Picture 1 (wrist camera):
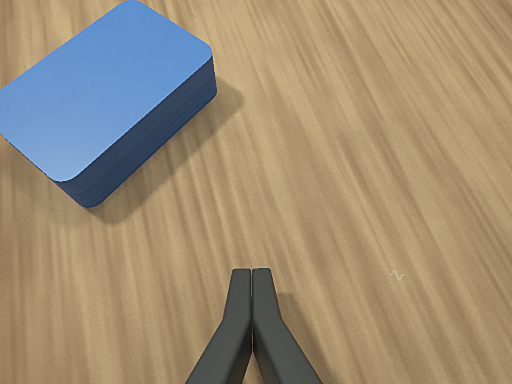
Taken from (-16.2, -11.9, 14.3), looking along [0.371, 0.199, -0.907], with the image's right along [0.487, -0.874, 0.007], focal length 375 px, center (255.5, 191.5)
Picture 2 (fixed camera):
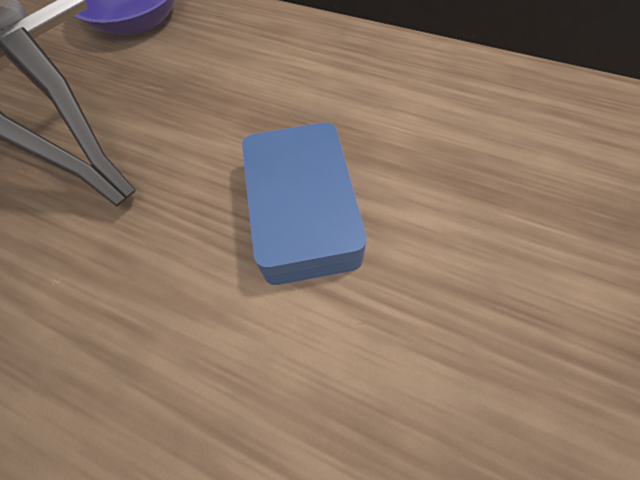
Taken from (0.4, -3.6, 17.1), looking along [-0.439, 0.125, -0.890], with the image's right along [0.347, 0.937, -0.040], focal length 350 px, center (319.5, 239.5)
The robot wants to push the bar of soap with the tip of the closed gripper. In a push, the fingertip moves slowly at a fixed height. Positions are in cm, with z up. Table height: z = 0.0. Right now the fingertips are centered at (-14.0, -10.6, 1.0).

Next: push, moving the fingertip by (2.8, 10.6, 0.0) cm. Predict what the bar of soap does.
It slides, and turns clockwise by about 40° (seen from above).

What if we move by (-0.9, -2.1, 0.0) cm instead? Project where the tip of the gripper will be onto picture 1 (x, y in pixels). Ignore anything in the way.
(292, 342)

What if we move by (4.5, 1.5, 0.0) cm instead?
(274, 168)

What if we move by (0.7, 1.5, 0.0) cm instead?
(225, 248)
